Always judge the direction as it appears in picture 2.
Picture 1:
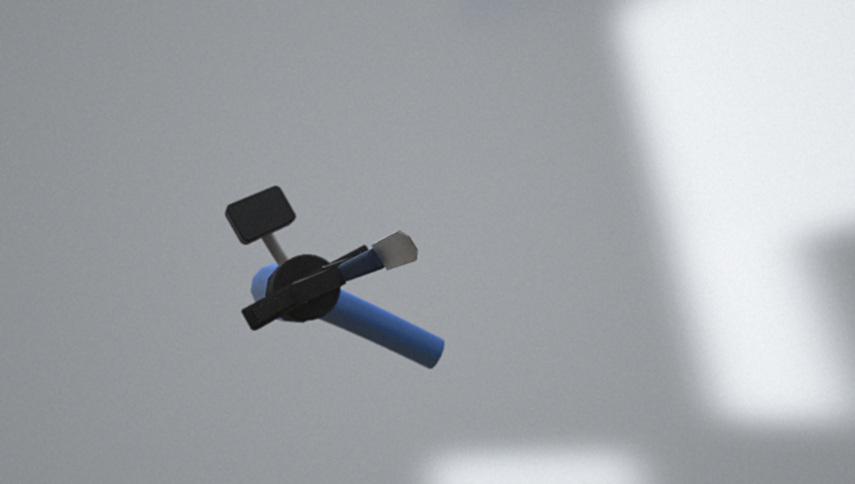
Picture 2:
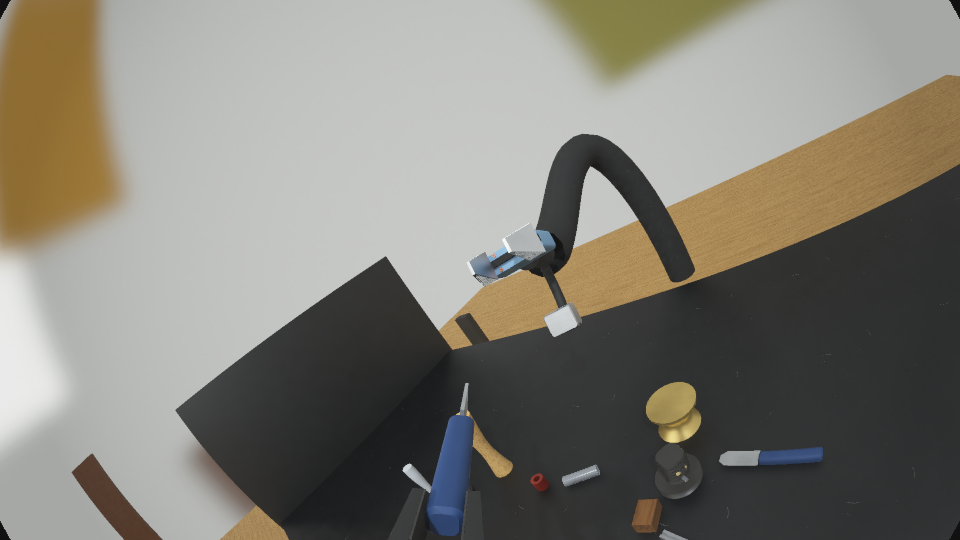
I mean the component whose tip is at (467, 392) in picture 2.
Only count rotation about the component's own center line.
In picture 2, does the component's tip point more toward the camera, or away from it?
away

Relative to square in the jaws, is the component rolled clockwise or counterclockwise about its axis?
clockwise
